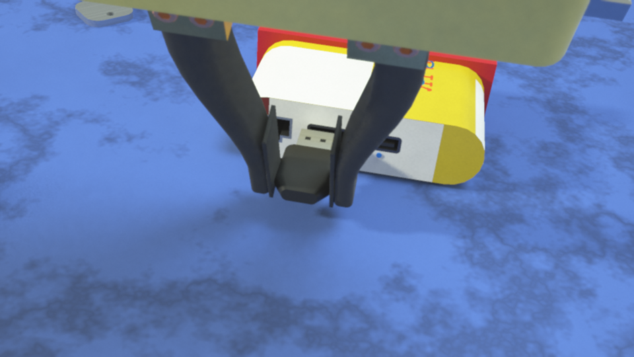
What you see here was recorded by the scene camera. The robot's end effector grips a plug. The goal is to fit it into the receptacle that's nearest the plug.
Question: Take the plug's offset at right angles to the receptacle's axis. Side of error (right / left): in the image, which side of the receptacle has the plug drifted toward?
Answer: Left
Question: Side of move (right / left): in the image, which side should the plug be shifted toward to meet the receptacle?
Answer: Right
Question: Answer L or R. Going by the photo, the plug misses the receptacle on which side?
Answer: L
